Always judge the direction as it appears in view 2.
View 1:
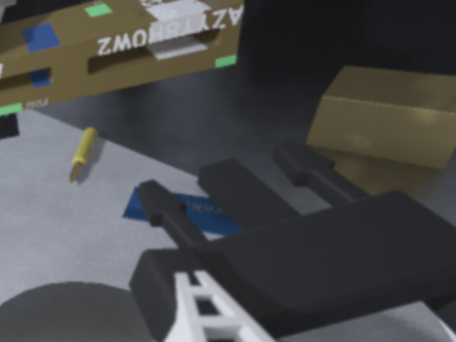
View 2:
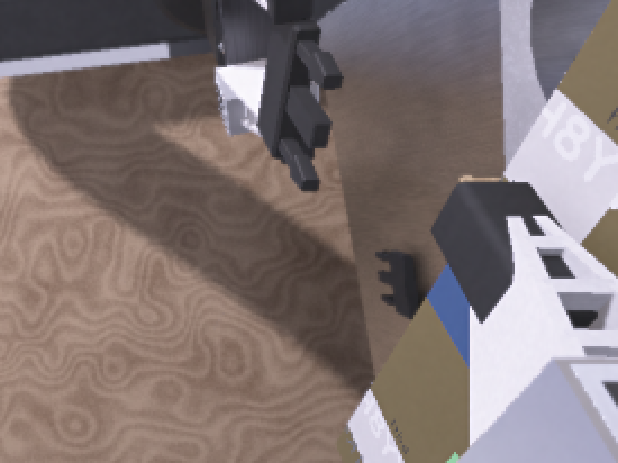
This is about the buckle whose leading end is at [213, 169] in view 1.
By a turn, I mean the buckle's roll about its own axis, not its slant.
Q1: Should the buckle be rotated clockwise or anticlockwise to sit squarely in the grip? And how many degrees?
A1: Anticlockwise, 13 degrees

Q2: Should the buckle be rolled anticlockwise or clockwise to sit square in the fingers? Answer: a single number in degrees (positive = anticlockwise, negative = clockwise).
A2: +13
